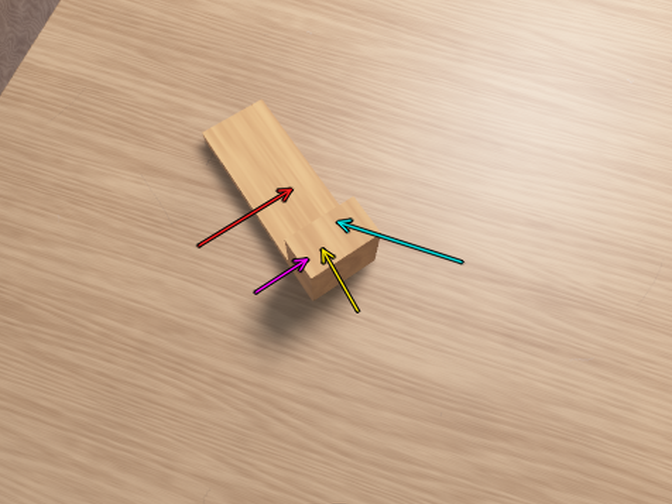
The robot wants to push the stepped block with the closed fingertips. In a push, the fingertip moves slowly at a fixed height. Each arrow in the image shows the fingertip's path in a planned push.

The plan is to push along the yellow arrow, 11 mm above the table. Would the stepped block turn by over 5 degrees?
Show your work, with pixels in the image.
The push goes from [357, 311] to [322, 249].
In the image, it goes mostly up.
The center of mass is at [304, 215].
The push's line passes through the center of mass.
Pushing up, through the center of mass, slides it with almost no turn.
Answer: No.
